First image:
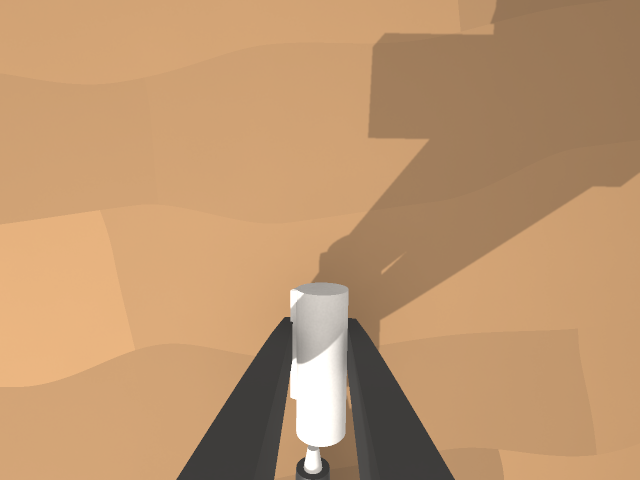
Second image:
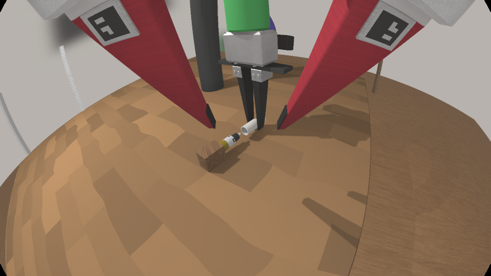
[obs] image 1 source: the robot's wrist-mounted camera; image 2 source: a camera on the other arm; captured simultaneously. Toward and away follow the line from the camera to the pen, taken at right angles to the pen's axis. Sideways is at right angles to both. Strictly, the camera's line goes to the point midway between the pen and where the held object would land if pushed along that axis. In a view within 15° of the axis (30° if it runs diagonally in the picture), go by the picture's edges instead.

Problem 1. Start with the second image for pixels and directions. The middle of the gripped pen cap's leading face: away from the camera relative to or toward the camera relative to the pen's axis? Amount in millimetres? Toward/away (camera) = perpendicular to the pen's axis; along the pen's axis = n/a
Toward, 3.0 mm
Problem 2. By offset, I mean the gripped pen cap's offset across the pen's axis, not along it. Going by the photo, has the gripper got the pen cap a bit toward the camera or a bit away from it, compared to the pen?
A bit toward the camera, 3.0 mm.
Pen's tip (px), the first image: (313, 447)
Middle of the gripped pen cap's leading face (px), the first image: (320, 431)
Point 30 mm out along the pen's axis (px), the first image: (314, 362)
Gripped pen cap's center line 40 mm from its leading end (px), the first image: (322, 313)
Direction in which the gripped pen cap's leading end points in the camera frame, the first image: [-0.01, 0.99, 0.12]
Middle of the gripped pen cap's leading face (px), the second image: (244, 131)
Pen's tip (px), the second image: (240, 133)
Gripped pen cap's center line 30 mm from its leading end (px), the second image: (256, 122)
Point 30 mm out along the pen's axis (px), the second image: (252, 125)
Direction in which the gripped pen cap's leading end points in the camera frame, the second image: [-0.66, 0.50, -0.57]
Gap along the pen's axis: 7.2 mm
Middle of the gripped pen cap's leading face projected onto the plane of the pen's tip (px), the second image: (241, 133)
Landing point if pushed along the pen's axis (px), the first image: (320, 451)
